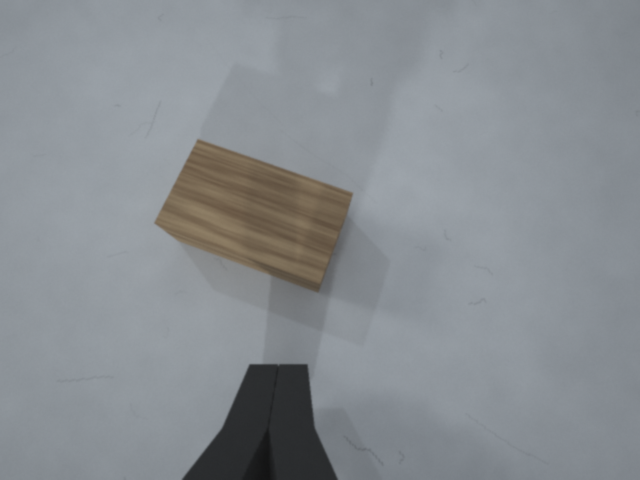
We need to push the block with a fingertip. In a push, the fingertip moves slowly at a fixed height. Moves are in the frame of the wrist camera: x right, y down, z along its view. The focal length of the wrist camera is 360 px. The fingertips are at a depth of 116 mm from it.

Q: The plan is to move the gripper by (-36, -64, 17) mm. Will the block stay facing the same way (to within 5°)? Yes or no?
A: No

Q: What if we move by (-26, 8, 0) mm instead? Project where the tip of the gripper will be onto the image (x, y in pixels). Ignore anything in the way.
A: (197, 422)

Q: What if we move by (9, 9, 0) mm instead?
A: (307, 423)
